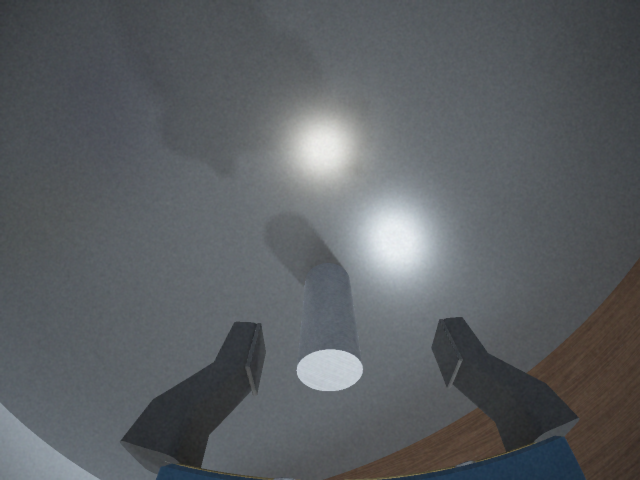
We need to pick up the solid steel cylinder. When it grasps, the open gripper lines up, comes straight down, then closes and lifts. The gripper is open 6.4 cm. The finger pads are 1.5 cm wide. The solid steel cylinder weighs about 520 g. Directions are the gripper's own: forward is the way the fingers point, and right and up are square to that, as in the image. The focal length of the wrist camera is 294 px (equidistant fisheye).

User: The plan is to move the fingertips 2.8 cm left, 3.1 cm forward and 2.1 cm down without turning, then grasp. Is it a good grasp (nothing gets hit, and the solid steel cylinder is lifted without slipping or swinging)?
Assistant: No.

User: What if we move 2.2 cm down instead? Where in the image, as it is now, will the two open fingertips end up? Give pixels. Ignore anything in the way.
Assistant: (270, 376) and (423, 371)

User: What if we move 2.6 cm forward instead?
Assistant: (273, 298) and (417, 295)

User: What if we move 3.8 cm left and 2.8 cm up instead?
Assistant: (153, 270) and (338, 272)

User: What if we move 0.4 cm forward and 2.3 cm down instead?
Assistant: (272, 369) and (420, 365)

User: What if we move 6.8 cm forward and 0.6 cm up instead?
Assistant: (283, 245) and (397, 244)

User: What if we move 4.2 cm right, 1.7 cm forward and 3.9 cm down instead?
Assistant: (365, 370) and (480, 358)
